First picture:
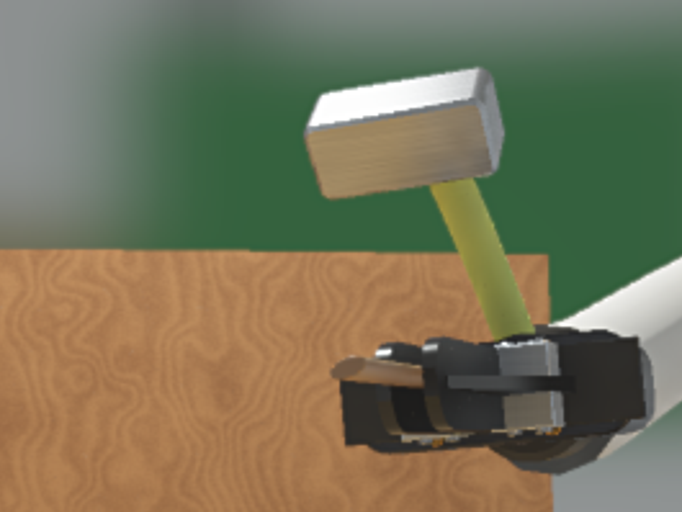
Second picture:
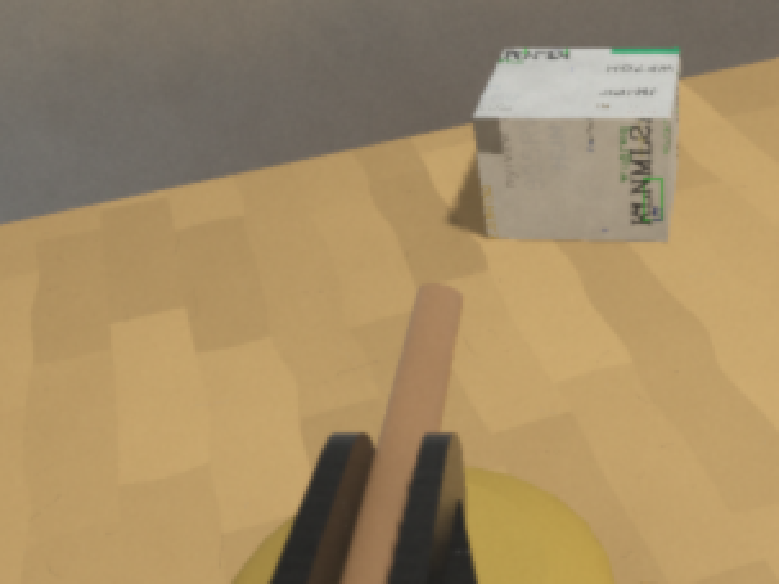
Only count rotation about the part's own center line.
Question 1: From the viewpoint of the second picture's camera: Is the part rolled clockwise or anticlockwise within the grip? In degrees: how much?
14° clockwise
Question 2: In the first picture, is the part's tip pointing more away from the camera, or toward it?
toward
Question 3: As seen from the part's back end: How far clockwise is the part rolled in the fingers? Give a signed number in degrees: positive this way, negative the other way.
+14
